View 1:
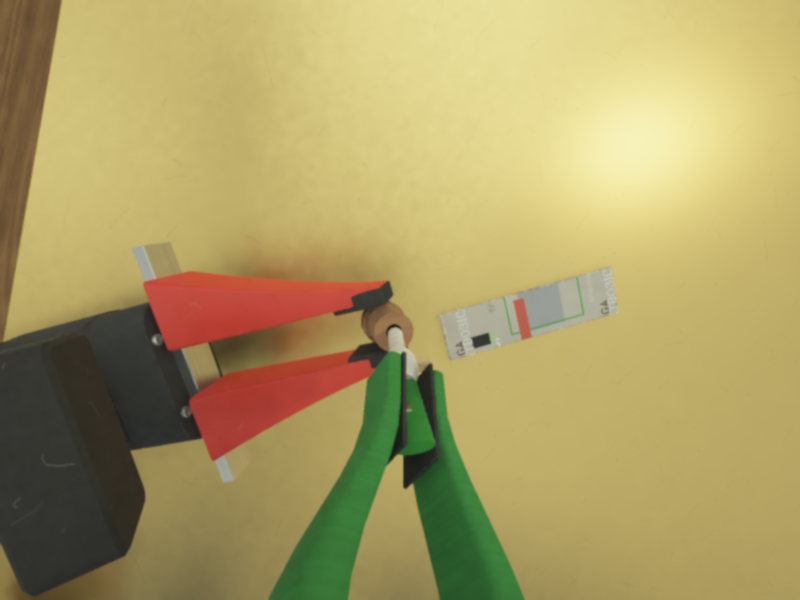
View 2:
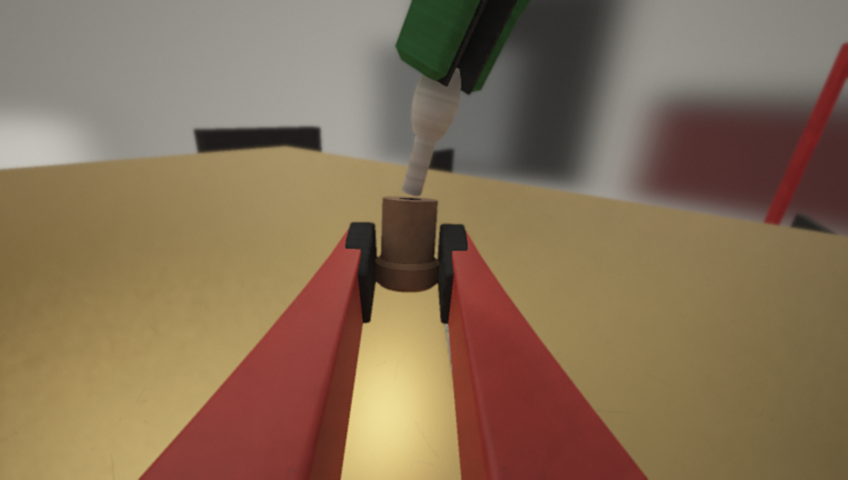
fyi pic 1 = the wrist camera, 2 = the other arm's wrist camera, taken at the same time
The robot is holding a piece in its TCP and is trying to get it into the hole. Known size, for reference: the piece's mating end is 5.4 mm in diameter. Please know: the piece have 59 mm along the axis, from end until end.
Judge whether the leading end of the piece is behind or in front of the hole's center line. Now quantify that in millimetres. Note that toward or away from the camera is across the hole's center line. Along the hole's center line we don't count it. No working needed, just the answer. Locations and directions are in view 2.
In front, 0.2 mm
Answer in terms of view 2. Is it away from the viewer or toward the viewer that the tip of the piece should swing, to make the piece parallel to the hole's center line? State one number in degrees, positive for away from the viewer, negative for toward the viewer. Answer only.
-12.1
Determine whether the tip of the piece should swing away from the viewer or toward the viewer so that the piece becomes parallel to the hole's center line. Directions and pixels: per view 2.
Toward
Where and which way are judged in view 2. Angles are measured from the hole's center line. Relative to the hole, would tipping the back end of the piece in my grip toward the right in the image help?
No
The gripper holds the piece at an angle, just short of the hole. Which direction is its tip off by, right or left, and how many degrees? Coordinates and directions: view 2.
Left, 12.0 degrees
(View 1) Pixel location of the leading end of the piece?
(394, 333)
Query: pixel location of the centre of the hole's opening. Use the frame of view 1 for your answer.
(394, 332)
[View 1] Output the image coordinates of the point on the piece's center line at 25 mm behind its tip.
(401, 370)
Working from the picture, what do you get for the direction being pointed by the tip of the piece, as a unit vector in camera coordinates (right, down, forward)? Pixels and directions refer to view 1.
[-0.10, -0.40, 0.91]
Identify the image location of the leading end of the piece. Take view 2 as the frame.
(411, 192)
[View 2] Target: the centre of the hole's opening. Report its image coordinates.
(410, 198)
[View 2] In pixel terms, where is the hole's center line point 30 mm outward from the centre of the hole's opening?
(415, 80)
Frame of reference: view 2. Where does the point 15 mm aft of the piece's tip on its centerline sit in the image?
(426, 137)
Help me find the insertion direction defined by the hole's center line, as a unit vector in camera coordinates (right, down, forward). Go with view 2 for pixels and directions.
[-0.05, 0.98, 0.19]
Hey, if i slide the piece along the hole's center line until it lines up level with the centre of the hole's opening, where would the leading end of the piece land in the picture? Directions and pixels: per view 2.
(411, 198)
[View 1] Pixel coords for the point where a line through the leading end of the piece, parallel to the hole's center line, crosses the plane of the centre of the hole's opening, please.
(393, 332)
